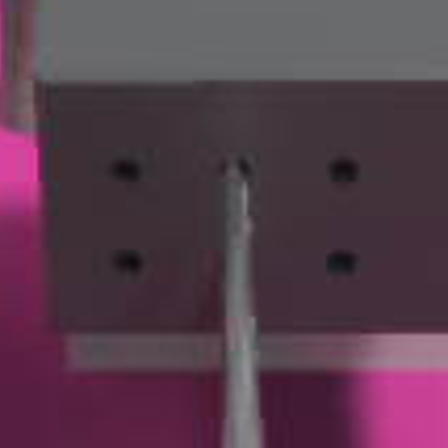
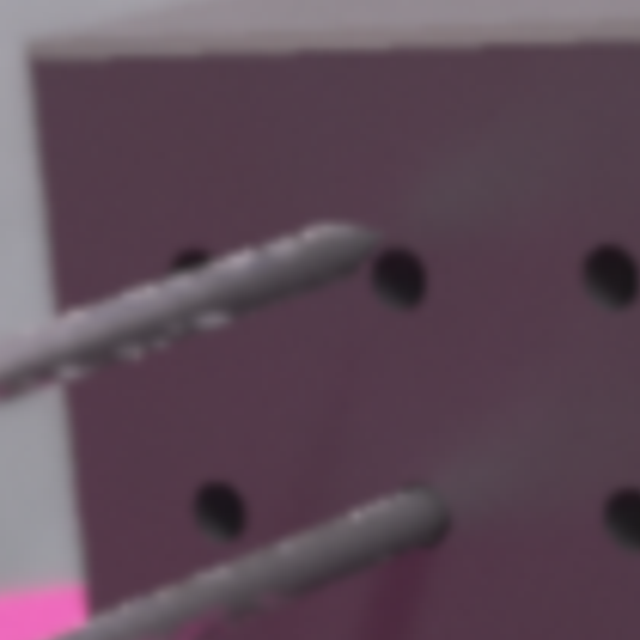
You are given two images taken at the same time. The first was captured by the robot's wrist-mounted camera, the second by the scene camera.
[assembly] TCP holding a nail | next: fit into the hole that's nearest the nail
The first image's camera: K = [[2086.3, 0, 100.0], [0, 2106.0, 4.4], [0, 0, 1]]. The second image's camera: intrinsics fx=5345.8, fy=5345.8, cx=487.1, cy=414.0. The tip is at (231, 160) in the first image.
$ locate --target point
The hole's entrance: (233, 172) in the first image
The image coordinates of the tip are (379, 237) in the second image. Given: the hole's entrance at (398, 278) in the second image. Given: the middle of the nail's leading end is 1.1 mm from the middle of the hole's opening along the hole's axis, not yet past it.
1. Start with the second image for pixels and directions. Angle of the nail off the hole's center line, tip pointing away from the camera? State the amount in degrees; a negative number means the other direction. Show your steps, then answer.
If it were straight, the nail would be seen about 33° from end-on
It's seen about 31° from end-on
Its tail end leans 33 - 31 = 2° nearer to the camera, so its tip points further from the camera
Answer: 2
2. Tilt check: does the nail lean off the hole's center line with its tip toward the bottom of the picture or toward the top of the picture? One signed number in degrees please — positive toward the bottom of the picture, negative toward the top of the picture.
-1
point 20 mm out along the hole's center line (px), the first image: (234, 289)
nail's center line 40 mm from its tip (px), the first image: (245, 421)
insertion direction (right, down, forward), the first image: [0.05, -0.47, 0.88]
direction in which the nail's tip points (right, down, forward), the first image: [0.03, -0.48, 0.88]
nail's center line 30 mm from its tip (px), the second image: (16, 366)
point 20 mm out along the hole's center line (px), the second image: (158, 360)
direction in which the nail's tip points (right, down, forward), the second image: [0.47, -0.20, 0.86]
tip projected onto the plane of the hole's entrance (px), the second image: (391, 233)
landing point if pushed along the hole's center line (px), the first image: (231, 154)
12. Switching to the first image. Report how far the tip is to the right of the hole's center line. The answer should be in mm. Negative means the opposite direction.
-0.2
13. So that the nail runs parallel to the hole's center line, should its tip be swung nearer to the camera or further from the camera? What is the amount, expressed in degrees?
further, 1°
